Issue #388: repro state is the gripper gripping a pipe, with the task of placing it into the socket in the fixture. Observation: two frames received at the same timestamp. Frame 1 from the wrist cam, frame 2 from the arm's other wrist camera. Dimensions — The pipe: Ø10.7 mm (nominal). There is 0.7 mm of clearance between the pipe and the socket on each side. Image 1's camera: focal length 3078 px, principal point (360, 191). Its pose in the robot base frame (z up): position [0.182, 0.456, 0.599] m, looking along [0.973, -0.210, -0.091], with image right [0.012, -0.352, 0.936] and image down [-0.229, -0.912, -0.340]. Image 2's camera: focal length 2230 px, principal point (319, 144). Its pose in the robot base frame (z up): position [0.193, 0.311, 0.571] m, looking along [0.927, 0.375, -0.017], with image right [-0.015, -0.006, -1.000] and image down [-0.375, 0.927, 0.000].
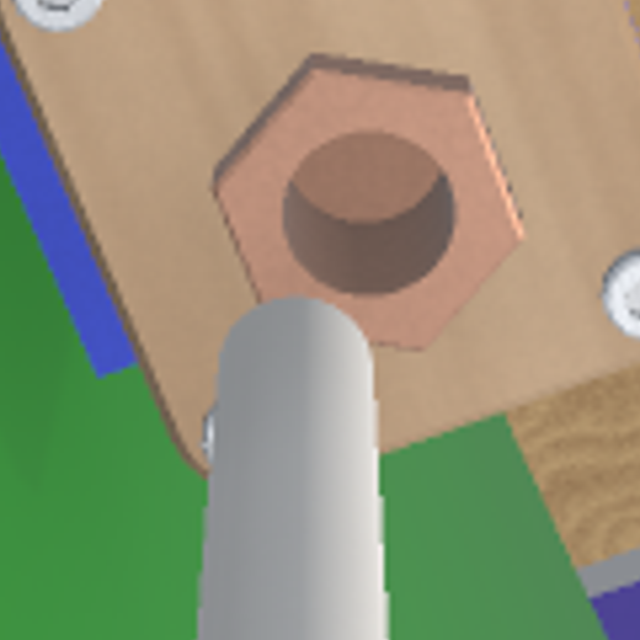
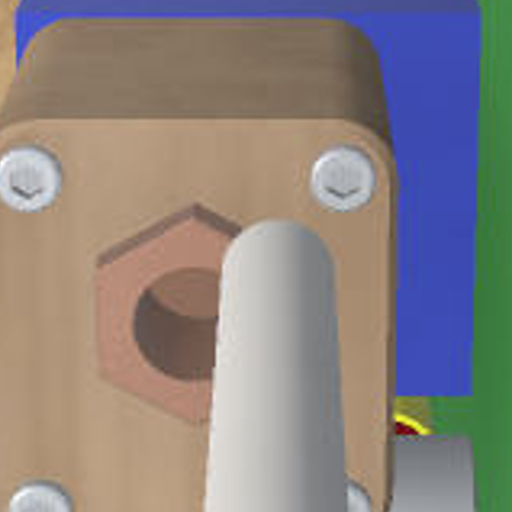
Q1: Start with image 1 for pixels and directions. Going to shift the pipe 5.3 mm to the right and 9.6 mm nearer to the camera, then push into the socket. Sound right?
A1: Yes. It's already straight, so go ahead.

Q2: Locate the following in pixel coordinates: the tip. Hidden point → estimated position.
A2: (295, 369)

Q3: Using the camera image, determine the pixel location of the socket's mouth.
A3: (368, 214)

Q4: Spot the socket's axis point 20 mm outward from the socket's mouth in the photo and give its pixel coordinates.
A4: (374, 312)

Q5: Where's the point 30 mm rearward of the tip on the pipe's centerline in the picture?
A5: (293, 549)

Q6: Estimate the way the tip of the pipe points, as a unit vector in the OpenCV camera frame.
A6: [-0.02, -0.30, 0.95]

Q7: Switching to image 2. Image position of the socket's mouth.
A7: (194, 325)

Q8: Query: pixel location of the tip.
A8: (278, 272)

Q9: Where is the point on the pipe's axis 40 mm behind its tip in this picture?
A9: (277, 455)

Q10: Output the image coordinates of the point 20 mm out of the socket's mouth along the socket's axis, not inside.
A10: (185, 409)

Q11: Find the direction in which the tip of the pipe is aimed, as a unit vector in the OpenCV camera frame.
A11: [-0.02, -0.30, 0.95]

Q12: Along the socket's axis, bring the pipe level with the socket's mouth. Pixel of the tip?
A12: (278, 255)

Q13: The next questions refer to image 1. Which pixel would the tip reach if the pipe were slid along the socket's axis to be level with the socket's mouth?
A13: (295, 345)
